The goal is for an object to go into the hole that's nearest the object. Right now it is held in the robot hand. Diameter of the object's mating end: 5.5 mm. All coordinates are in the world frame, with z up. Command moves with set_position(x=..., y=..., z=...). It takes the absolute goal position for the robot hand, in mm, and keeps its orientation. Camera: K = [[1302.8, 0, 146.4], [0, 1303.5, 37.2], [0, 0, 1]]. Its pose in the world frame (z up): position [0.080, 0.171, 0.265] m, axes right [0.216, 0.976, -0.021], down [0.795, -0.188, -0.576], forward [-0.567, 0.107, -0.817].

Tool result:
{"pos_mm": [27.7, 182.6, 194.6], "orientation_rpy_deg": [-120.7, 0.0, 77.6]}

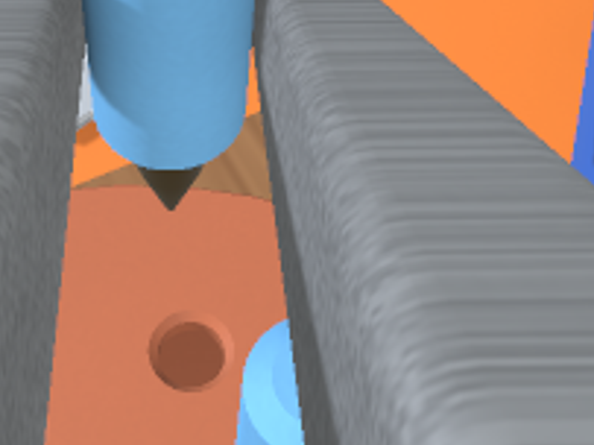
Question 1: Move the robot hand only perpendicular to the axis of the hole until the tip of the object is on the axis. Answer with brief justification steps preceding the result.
Now at [27.7, 182.6, 194.6]
Move by [-0.6, 2.2, 0.0]
x: 27.7 - 0.6 = 27.1
y: 182.6 + 2.2 = 184.8
z: 194.6 + 0.0 = 194.6
Final answer: set_position(x=27.1, y=184.8, z=194.6)
